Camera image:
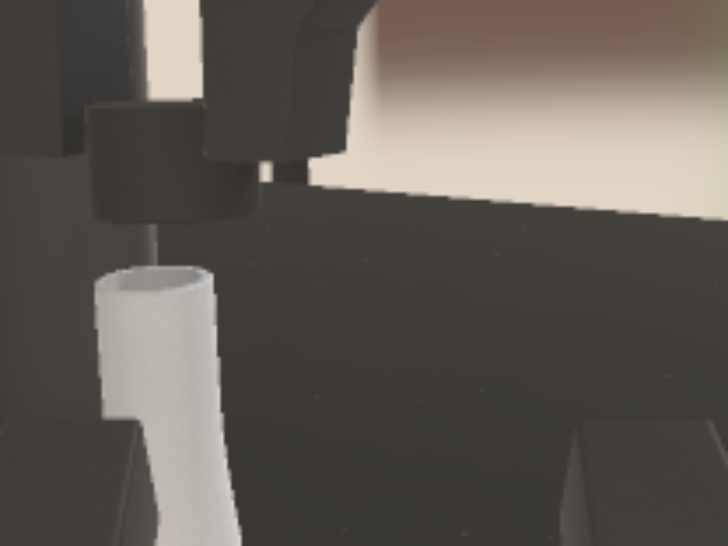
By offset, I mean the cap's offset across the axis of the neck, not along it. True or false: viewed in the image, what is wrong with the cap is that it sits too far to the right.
True

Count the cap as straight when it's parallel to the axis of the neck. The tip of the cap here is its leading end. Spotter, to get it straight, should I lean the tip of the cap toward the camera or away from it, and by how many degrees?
Away from the camera, 3°
